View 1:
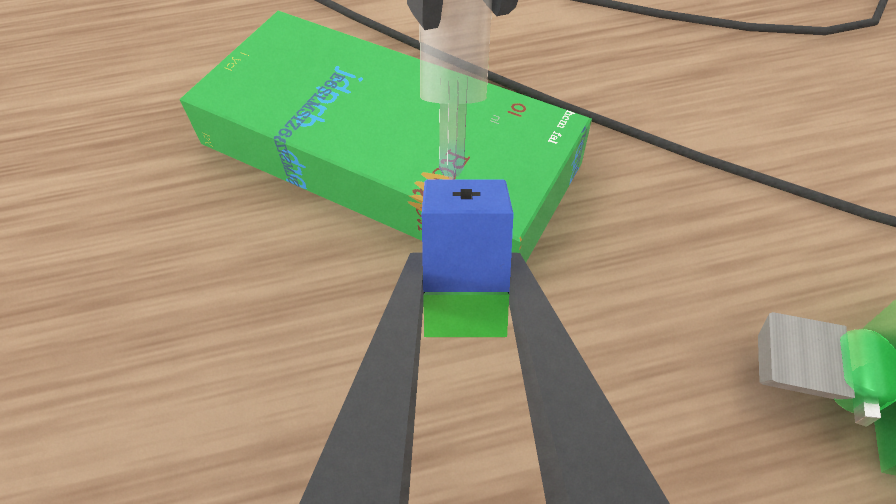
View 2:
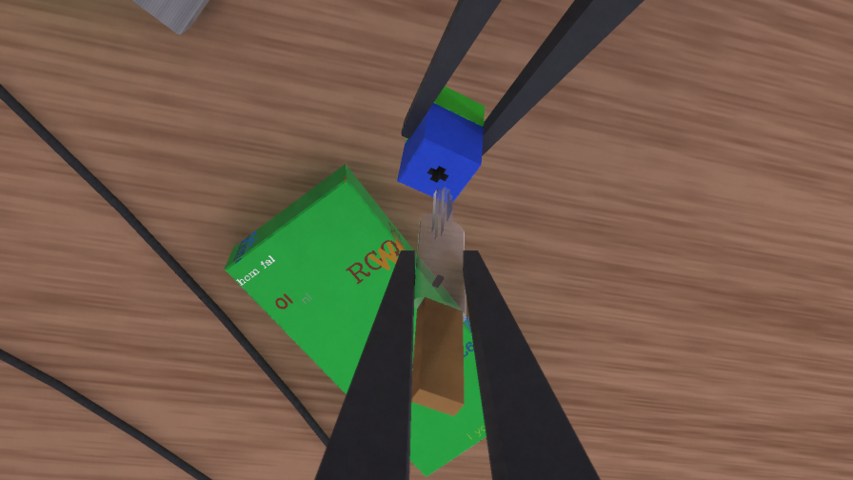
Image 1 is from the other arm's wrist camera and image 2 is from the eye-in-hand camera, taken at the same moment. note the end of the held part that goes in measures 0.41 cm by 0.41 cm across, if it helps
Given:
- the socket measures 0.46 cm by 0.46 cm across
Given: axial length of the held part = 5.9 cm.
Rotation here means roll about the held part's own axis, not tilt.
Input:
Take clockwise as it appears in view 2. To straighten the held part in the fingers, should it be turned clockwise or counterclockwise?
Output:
Counterclockwise

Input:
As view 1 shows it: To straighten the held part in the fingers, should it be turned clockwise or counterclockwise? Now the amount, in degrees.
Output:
Counterclockwise, 26°

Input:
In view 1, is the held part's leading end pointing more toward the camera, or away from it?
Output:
Away

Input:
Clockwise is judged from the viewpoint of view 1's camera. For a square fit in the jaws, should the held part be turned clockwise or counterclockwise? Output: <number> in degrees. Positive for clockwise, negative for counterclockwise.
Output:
-26

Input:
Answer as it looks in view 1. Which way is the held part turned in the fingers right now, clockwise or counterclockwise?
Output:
Clockwise
